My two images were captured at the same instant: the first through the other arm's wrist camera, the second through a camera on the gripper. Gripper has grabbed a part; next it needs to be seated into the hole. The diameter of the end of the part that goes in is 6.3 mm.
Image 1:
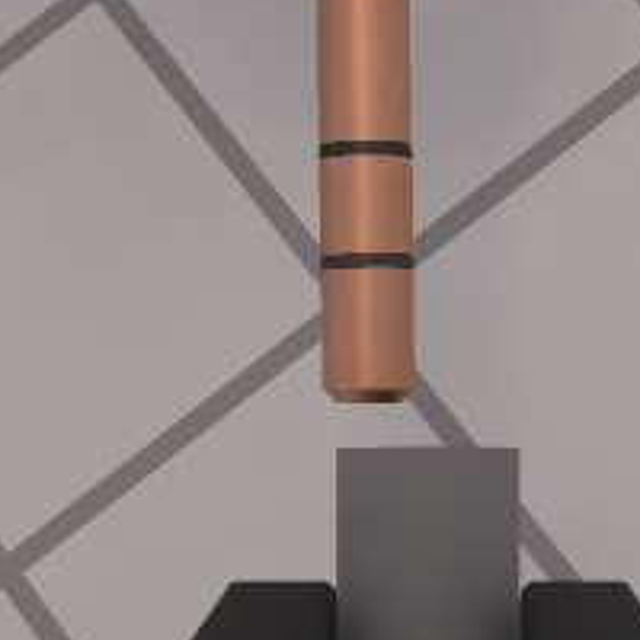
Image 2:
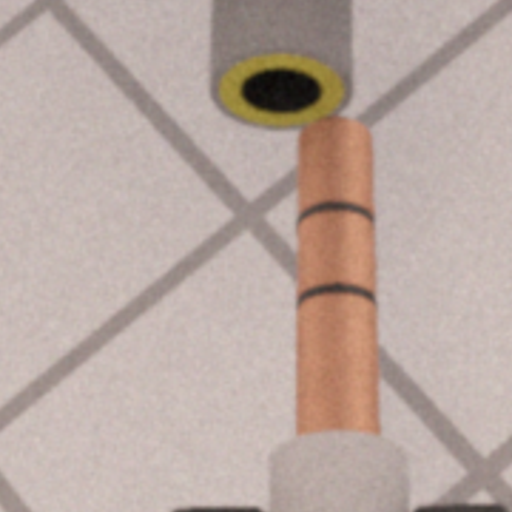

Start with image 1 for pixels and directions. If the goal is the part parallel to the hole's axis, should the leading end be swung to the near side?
yes
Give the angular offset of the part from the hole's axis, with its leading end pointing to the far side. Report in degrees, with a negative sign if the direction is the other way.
2
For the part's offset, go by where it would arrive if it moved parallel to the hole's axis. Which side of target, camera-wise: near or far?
Far.
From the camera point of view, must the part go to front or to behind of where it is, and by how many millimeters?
To front, 3 mm
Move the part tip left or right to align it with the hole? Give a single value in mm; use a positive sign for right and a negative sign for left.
4
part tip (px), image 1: (369, 402)
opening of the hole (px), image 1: (428, 448)
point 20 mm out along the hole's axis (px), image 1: (427, 149)
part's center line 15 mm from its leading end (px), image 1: (365, 182)
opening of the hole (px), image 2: (281, 91)
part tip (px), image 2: (334, 131)
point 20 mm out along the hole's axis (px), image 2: (279, 303)
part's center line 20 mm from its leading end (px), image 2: (337, 342)
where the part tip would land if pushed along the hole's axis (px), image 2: (334, 100)
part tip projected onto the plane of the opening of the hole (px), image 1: (369, 448)
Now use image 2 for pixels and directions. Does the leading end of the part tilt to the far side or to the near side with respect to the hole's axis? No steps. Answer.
far side
